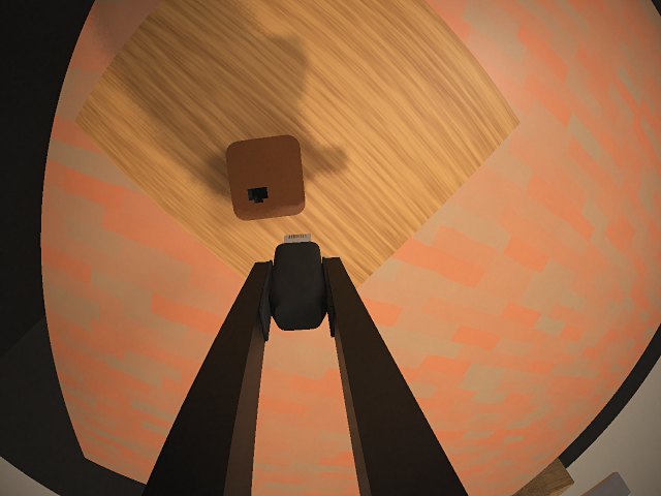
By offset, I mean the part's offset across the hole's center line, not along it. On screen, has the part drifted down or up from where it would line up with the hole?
Down
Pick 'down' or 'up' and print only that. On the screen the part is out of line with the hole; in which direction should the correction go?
up
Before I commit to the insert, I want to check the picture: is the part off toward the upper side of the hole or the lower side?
It's off toward the lower side in the picture.
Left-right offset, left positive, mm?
-24.8 mm
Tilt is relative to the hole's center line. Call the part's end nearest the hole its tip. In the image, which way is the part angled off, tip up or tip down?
Tip up
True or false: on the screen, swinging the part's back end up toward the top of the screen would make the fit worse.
False
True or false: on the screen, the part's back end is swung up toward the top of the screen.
False
